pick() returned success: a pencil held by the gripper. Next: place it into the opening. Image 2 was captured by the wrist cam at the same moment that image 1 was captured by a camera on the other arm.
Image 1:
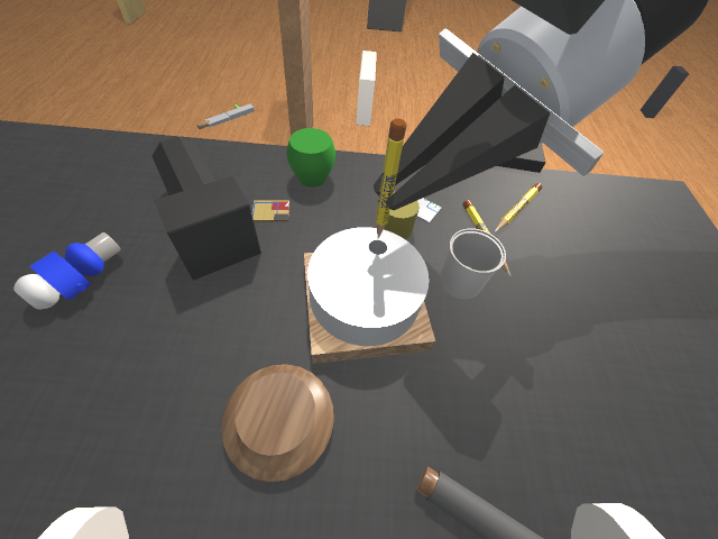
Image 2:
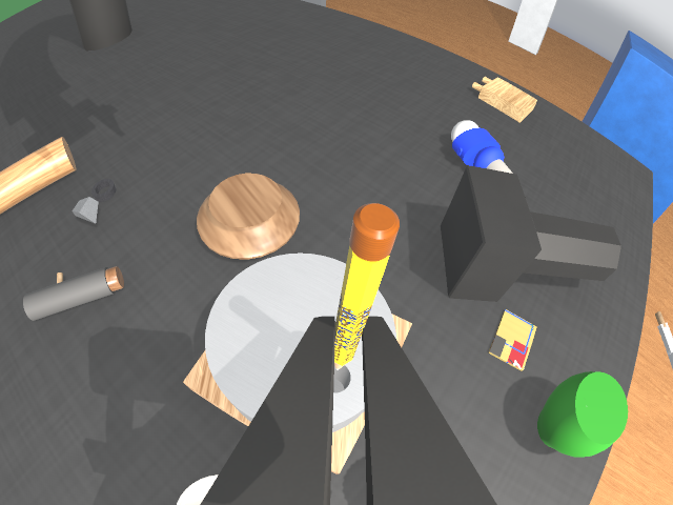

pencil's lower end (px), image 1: (378, 238)
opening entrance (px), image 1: (377, 247)
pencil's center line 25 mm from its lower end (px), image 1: (382, 212)
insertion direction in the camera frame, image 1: [-0.06, 0.58, 0.81]
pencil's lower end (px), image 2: (337, 369)
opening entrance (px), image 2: (334, 377)
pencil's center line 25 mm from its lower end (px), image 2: (343, 345)
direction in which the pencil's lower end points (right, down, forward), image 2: [-0.08, 0.57, 0.82]
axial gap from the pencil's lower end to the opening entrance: 9.2 mm
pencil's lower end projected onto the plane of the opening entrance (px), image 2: (335, 375)
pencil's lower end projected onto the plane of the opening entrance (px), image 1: (376, 246)

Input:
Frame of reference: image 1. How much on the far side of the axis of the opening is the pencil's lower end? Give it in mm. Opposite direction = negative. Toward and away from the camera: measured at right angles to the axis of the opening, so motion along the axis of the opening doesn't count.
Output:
0.0

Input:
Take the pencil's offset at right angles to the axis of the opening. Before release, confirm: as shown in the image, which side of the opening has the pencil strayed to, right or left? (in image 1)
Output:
Left

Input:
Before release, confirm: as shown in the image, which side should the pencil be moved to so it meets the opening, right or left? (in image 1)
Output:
Right

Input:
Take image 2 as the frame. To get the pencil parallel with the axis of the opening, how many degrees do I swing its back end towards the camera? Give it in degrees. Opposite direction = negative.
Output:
0
